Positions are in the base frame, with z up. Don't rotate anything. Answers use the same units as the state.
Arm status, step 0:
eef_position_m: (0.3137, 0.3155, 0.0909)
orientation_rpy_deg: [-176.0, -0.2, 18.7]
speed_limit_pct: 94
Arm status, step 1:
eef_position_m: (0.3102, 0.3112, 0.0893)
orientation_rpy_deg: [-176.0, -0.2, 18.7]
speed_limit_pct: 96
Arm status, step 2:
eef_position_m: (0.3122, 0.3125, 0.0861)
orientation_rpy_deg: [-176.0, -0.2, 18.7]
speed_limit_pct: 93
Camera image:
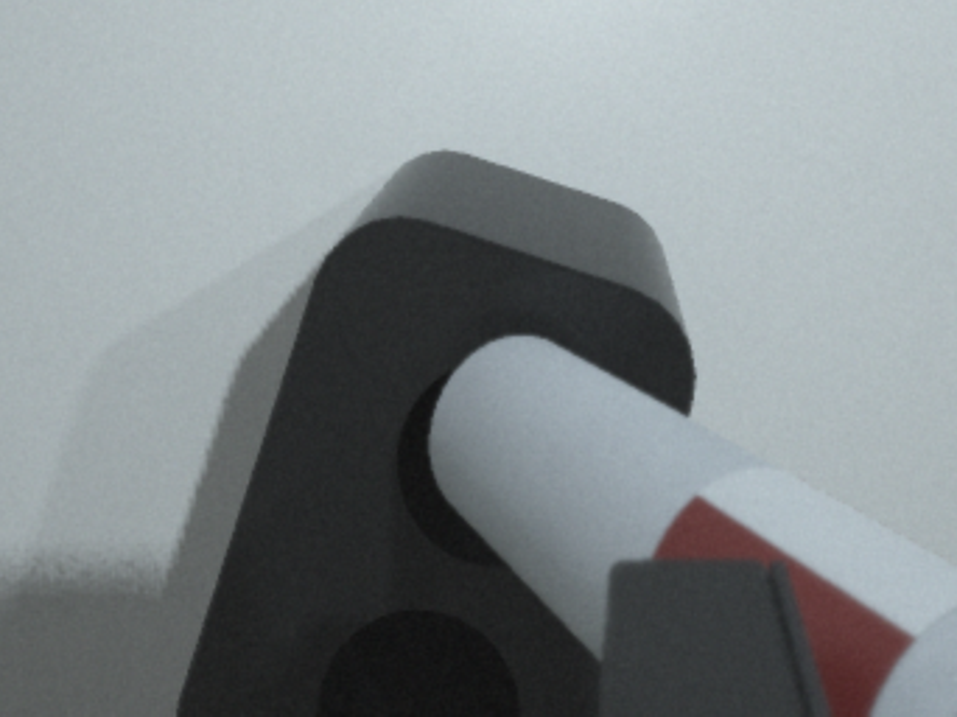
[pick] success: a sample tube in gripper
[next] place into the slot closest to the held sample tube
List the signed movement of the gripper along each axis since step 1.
(0.0020, 0.0013, -0.0032)
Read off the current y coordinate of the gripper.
0.3125
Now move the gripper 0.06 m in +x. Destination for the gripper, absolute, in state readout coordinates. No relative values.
(0.3722, 0.3125, 0.0861)
